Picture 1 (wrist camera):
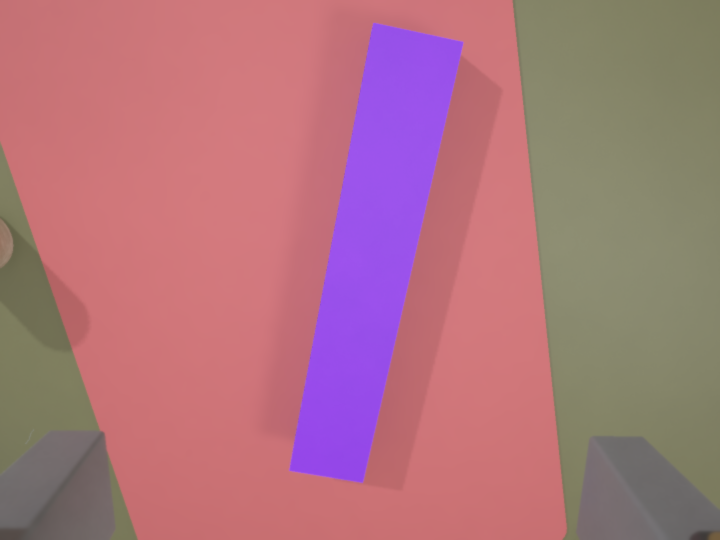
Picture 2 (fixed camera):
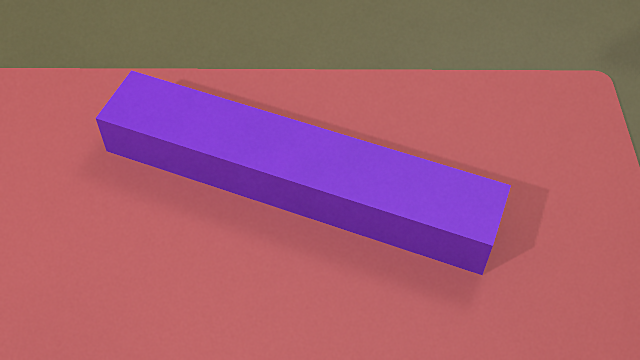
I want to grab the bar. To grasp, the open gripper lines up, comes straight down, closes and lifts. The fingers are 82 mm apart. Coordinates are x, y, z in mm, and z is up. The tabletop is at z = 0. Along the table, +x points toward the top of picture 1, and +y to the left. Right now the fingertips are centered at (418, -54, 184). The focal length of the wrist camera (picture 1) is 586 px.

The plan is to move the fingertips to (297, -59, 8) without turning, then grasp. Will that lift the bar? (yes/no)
no

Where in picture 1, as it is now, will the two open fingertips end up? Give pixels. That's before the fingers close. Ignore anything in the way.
(283, 473) and (441, 475)
